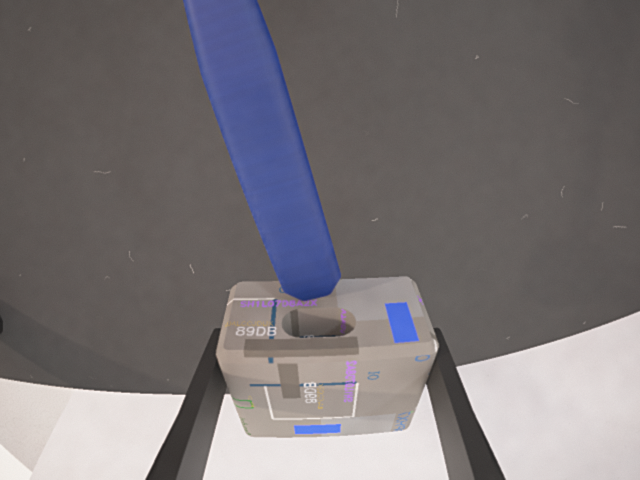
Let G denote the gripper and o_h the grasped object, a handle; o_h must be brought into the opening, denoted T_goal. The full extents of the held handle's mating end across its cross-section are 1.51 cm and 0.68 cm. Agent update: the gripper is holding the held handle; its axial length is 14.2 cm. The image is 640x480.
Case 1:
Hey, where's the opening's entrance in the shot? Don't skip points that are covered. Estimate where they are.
[318, 322]
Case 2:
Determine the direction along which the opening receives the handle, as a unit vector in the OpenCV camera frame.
[0.01, 0.85, 0.53]
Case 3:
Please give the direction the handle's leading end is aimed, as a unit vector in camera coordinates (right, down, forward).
[0.25, 0.83, 0.50]
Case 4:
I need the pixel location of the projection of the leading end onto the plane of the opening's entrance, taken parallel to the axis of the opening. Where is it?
[315, 301]
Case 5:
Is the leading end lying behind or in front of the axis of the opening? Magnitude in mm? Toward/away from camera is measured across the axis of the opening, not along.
Behind, 7.5 mm
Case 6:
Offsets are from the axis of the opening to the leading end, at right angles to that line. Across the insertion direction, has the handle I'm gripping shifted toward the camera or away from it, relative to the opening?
It has shifted away from the camera.
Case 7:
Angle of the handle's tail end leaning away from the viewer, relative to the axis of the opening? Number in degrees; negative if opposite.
1
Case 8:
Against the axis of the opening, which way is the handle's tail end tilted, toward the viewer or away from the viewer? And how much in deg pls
Away, 1 degree
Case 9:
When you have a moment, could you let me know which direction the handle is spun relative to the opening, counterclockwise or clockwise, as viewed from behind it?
Counterclockwise
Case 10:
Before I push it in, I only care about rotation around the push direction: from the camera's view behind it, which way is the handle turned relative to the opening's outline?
Counterclockwise
